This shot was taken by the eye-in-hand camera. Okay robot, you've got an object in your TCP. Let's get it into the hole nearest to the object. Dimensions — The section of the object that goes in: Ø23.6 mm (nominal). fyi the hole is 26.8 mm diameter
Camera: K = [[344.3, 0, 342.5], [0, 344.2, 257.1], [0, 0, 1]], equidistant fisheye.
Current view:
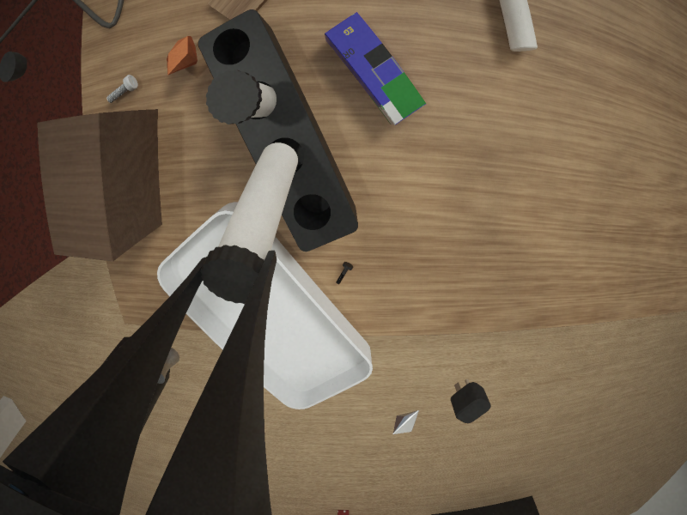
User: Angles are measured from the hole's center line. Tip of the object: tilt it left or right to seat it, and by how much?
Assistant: Left by 4°
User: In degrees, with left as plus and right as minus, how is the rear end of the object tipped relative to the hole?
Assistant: +4°
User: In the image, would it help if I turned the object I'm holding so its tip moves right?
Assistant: No
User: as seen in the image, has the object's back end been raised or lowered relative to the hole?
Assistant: it's been lowered.
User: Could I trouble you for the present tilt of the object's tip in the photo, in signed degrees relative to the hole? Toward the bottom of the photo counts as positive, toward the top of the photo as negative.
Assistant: -22°
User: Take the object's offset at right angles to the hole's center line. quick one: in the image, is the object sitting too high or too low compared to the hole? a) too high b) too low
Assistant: a
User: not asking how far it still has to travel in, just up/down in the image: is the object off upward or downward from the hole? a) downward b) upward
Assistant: b
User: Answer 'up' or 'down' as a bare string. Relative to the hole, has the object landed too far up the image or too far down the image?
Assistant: up
